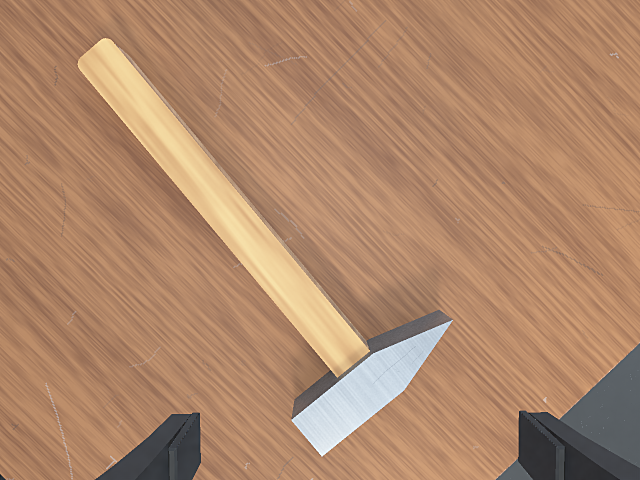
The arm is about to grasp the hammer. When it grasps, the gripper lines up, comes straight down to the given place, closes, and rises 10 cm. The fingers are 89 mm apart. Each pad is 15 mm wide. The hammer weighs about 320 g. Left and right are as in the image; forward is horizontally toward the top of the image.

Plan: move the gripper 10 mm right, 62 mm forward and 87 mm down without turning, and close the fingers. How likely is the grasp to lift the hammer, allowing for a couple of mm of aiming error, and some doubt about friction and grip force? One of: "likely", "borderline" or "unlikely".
unlikely

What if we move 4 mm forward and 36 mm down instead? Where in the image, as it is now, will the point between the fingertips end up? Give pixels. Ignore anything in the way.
(350, 376)

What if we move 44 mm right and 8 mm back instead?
(516, 466)

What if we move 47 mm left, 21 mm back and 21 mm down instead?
(212, 466)
